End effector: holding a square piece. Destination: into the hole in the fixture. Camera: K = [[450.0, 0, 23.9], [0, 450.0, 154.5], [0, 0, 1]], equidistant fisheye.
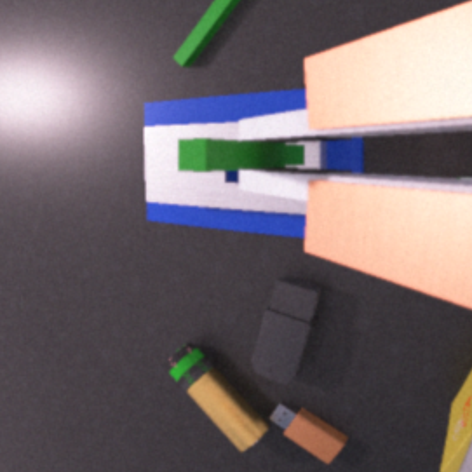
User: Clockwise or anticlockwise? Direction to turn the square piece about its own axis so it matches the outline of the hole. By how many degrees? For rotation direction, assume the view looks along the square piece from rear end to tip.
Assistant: Can't tell exactly from this view: probably between 25° clockwise and 4° anticlockwise. I'd look again from closer, or from another side.
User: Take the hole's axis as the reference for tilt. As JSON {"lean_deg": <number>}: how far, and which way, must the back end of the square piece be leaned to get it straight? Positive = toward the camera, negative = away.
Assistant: {"lean_deg": -2}
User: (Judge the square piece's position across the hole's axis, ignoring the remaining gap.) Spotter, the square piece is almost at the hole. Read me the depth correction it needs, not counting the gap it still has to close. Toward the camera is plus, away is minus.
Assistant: -38.5 mm
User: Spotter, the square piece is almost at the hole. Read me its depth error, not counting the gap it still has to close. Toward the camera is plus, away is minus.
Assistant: +38.5 mm
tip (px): [295, 155]
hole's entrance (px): [232, 173]
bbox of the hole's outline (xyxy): [224, 163, 241, 183]
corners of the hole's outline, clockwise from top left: [224, 163], [241, 164], [241, 183], [224, 182]
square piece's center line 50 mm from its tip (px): [245, 155]
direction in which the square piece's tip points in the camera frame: [0.78, 0.00, 0.62]
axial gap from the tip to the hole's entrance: 19.0 mm
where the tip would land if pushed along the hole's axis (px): [309, 152]
